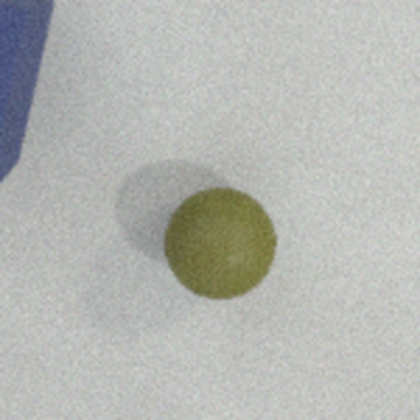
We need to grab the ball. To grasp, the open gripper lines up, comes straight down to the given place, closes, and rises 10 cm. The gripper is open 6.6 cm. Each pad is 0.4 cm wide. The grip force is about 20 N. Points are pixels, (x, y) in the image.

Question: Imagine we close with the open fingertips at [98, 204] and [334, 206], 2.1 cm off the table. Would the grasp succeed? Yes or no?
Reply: No
